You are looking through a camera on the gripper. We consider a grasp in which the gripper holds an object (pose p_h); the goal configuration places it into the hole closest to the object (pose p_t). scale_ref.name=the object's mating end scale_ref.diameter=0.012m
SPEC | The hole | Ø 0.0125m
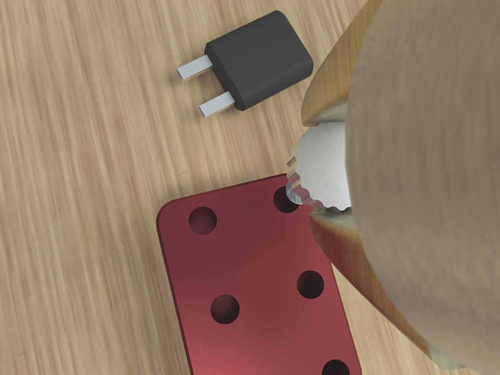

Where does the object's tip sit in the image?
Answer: (299, 190)
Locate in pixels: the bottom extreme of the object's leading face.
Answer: (300, 204)
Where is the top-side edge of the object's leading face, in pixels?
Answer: (299, 176)
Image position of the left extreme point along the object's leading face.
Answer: (285, 189)
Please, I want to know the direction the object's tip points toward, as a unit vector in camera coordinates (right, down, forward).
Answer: [-0.18, 0.20, 0.96]
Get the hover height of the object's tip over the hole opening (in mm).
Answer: 24.3 mm
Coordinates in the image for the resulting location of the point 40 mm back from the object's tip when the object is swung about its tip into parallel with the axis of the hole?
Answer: (331, 167)
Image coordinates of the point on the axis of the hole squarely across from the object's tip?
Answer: (299, 190)
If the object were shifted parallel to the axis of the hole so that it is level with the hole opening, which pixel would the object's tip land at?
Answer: (286, 199)
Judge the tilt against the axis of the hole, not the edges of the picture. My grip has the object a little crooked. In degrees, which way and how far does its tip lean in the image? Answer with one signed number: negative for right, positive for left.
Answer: 3°
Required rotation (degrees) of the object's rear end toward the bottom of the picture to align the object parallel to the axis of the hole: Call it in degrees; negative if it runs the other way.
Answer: +1
